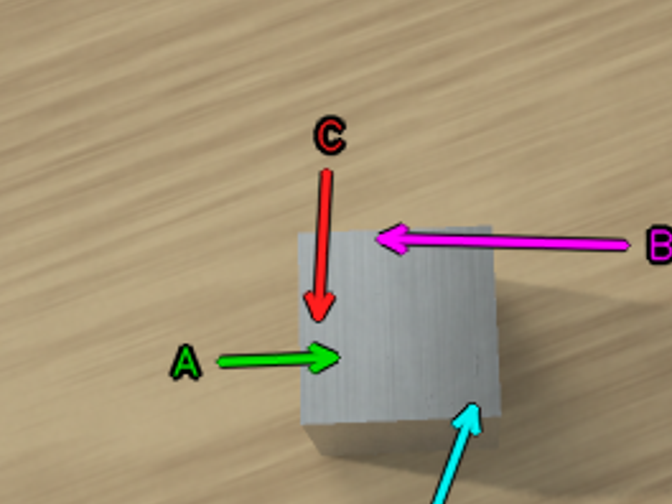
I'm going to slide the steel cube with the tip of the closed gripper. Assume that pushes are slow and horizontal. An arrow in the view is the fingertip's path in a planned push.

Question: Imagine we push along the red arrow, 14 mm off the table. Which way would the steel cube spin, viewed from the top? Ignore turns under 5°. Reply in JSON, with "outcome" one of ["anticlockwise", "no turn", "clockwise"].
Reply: {"outcome": "anticlockwise"}

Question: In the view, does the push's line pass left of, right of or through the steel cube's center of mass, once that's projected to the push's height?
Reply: Left of it

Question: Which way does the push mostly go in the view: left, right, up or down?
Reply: down

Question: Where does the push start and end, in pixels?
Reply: From [326, 172] to [318, 316]
